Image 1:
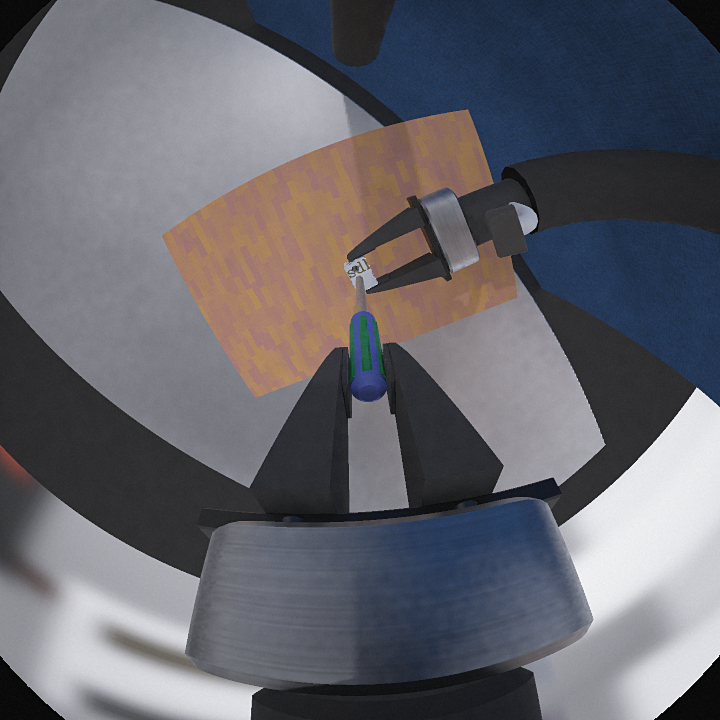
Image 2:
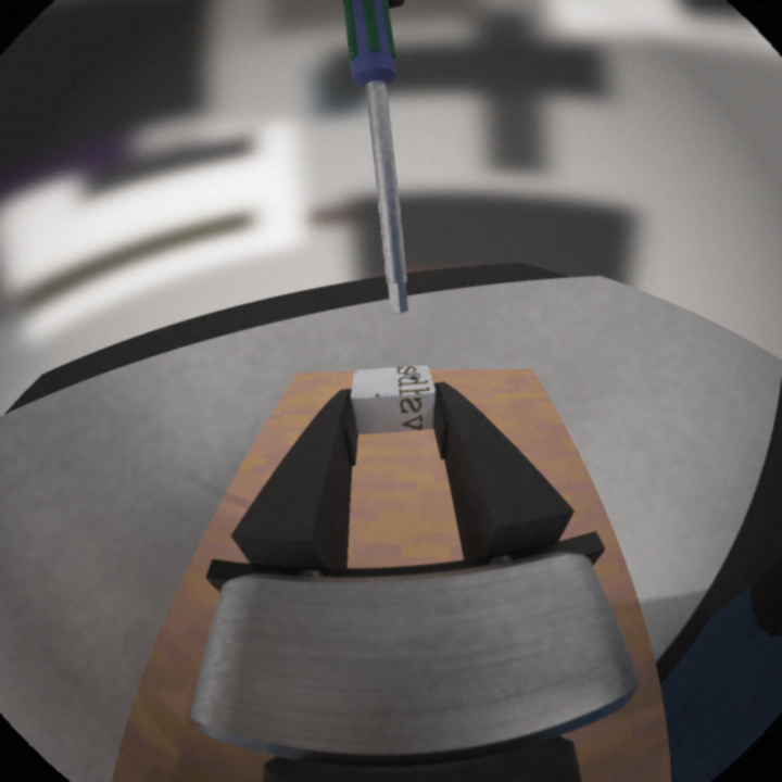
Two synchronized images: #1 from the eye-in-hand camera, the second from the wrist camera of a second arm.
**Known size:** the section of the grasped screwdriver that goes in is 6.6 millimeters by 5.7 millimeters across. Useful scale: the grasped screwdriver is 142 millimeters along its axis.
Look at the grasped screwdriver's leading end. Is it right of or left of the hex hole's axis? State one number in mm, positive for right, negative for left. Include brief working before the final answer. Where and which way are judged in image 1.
Tip at (359, 279), hex hole at (355, 268)
Gap along the axis ≈ 24.8 mm
Pushed straight in, it lands at (357, 272)
Its miss has a component of 2.4 px right
Scale that way ≈ 1.14 px/mm
Offset = 2.4 / 1.14 = 2.1 mm
Answer: 2.1

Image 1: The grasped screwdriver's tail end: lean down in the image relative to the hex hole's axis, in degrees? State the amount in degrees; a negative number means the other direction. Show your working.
Tip at (359, 279)
50 mm back along its center line: (361, 301)
If it were straight, that would be at (363, 298)
The difference has a component of 3.5 px down in the image
At about 1.47 px/mm, that's 3.5 / 1.47 = 2.4 mm
Its tail end leans asin(2.4 / 50) = 3° that way, so its tip points up in the image
Answer: 3

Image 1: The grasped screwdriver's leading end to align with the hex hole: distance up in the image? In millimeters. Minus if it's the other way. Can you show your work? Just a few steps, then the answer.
Tip at (359, 279), hex hole at (355, 268)
Gap along the axis ≈ 24.8 mm
Pushed straight in, it lands at (357, 272)
Its miss has a component of 3.3 px down in the image
Scale that way ≈ 1.1 px/mm
Offset = 3.3 / 1.1 = 3.0 mm
Answer: 3.0
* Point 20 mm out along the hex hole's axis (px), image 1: (356, 274)
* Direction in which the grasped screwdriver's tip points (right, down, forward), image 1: [-0.03, -0.53, 0.85]
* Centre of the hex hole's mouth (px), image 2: (413, 375)
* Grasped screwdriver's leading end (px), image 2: (399, 311)
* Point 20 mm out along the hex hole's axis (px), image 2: (411, 323)
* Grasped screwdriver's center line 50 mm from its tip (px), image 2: (384, 161)
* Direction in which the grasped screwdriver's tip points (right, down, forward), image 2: [0.10, 0.89, 0.45]
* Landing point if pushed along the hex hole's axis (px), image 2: (403, 377)

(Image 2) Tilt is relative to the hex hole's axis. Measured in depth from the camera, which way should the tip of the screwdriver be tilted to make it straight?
Away from the camera

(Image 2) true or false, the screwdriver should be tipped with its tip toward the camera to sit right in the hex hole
false
